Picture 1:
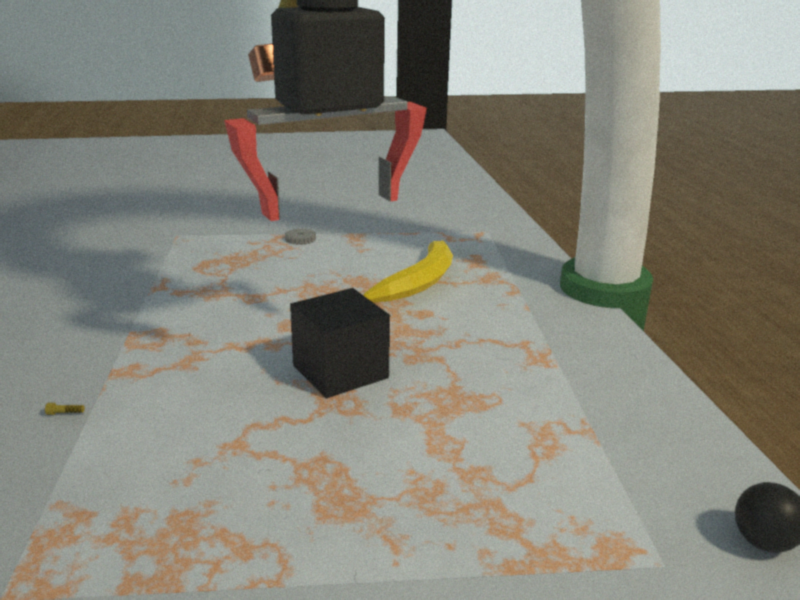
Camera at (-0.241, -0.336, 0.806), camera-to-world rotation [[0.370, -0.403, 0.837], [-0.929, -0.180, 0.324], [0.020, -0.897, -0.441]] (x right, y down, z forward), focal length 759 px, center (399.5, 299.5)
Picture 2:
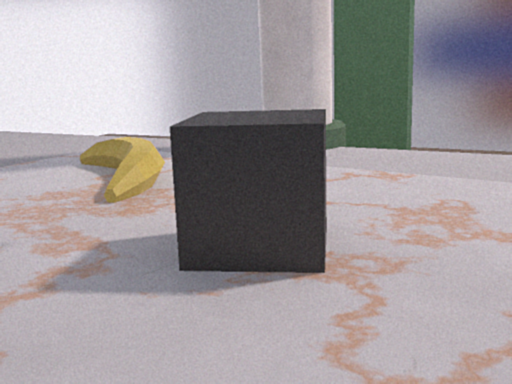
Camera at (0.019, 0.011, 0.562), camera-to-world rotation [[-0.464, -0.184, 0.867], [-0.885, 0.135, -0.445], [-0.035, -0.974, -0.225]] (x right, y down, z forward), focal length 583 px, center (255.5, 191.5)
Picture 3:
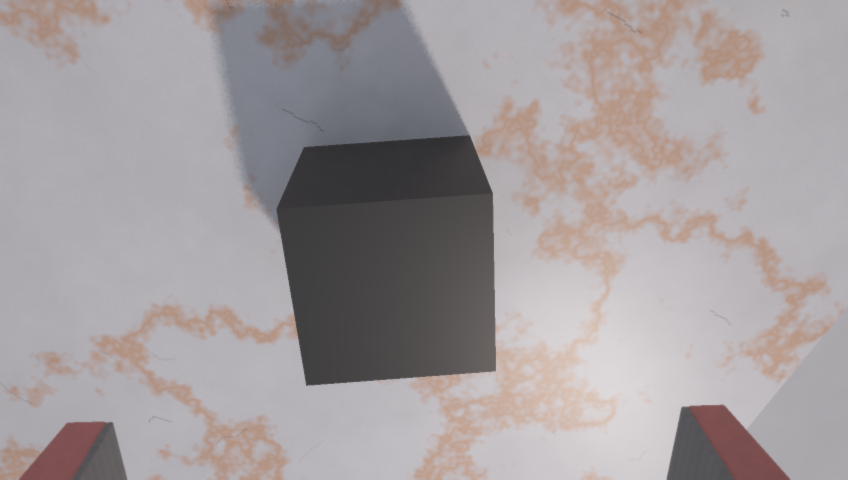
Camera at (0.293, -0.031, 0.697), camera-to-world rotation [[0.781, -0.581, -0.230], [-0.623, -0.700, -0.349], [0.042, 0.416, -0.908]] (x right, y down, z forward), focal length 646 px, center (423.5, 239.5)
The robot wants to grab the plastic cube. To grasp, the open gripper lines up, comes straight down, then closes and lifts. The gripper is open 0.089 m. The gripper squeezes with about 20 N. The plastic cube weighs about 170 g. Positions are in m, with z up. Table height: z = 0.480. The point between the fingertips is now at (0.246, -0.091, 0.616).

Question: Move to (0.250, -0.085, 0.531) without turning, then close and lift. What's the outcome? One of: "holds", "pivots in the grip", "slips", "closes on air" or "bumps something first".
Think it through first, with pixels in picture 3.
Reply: Open fingertips: (237, 217) and (557, 212)
Their height above the table: 0.051 m
Way in: clear.
The fingers overlap it by 0.007 m from their tips.
Width at the pads: 0.057 m
Once gripped, the pads press on it head-on.
Weight: about 170 g
Center of mass: (393, 251), 0.023 m horizontally from the middle of where it's gripped
The pads can hold that.
Answer: holds

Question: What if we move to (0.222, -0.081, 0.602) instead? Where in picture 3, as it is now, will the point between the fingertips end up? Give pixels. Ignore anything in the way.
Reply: (269, 434)
